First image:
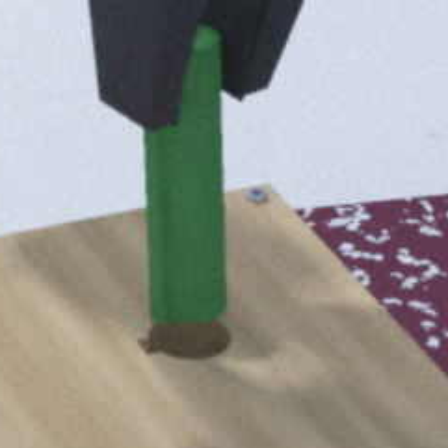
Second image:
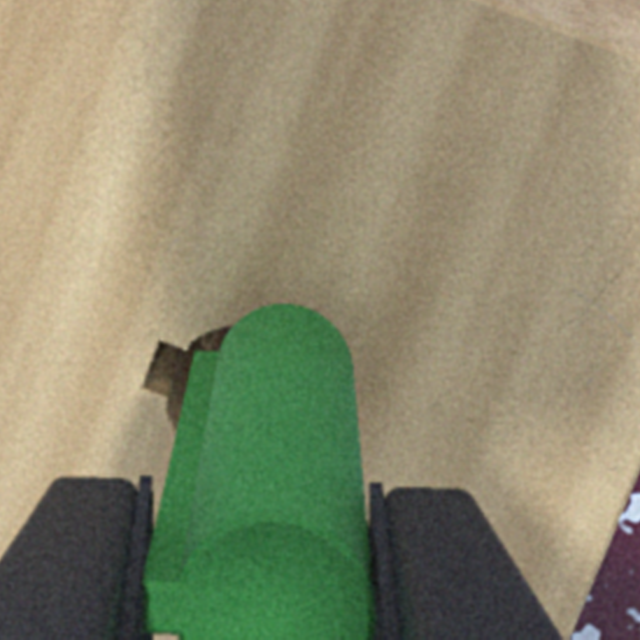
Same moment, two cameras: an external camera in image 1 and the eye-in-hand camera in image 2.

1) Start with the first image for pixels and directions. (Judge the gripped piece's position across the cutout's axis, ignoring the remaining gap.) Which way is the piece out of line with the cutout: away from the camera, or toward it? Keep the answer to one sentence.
It is out of line away from the camera.

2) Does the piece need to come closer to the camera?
Yes.

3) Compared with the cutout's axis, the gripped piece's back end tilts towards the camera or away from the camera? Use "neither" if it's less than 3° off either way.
away

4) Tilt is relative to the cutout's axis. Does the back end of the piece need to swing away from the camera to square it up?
No

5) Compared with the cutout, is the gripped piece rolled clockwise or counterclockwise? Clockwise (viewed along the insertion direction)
counterclockwise

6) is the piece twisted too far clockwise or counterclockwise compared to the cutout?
counterclockwise

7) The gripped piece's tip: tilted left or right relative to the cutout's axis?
right

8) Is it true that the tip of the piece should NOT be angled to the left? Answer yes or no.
no

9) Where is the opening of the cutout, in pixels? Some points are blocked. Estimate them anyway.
(190, 336)

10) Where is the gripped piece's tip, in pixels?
(191, 309)

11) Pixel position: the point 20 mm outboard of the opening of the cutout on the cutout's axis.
(195, 245)

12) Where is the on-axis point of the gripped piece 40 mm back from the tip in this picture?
(185, 113)

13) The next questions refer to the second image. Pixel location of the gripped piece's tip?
(285, 370)

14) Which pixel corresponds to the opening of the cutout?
(242, 400)

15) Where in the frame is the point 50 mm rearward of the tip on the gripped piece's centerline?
(275, 583)

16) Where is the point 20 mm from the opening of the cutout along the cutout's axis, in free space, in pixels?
(228, 499)

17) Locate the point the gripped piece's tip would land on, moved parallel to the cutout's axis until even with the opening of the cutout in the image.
(285, 361)

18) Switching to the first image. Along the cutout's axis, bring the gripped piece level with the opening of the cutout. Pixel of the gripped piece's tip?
(190, 319)

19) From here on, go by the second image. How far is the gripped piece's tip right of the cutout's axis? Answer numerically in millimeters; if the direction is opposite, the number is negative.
4

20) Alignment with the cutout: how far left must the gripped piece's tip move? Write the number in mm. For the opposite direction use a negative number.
4
